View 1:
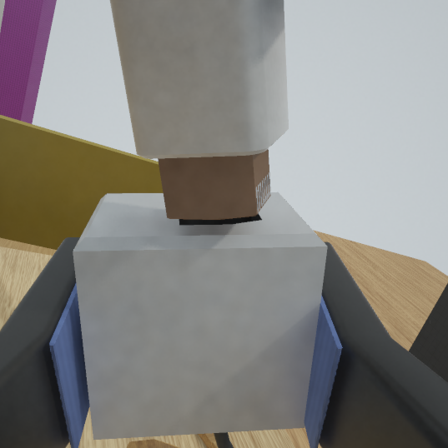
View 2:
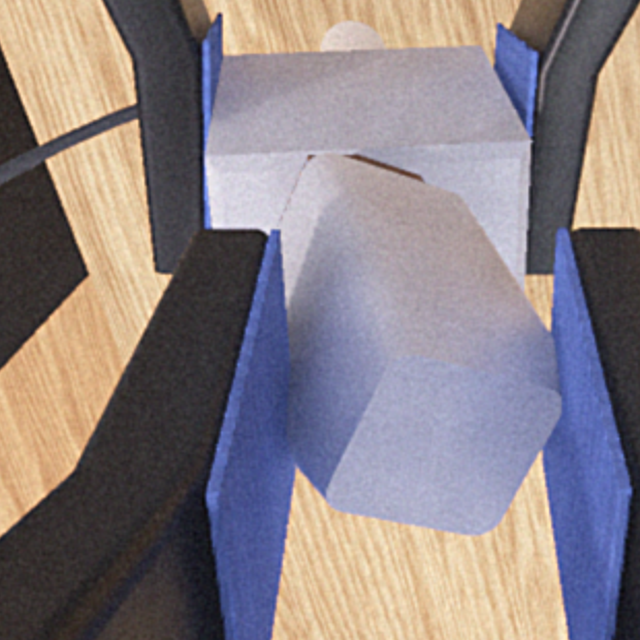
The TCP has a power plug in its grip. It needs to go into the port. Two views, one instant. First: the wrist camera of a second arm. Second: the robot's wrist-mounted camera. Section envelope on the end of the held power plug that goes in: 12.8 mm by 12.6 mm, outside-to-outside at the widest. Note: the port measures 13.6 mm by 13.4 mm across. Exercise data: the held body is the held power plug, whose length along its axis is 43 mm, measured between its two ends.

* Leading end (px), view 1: [223, 205]
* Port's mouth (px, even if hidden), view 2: [345, 255]
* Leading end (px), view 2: [346, 206]
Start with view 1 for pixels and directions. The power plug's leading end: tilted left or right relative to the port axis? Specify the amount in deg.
Right, 7°
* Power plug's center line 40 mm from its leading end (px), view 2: [436, 427]
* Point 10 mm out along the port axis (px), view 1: [219, 153]
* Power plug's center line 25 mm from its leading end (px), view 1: [204, 22]
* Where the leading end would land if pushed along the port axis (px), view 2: [344, 192]
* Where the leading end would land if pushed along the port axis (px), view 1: [222, 227]
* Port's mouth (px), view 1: [218, 211]
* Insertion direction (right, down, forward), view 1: [-0.02, 0.93, 0.36]
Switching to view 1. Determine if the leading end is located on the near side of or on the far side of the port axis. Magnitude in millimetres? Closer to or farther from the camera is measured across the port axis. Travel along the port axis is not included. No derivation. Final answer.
Near side, 8 mm
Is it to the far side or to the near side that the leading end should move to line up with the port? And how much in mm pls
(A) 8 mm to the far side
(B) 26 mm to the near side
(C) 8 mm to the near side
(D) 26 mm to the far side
A
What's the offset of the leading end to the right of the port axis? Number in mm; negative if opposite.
1
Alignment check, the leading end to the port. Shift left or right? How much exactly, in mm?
Left, 1 mm
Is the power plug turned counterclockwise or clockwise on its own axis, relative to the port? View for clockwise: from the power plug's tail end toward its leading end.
Clockwise
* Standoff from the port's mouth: 4 mm
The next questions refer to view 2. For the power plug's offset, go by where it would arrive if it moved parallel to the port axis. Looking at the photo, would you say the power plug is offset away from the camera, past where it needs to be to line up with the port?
No
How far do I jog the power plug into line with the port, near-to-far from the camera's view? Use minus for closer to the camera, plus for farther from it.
+8 mm
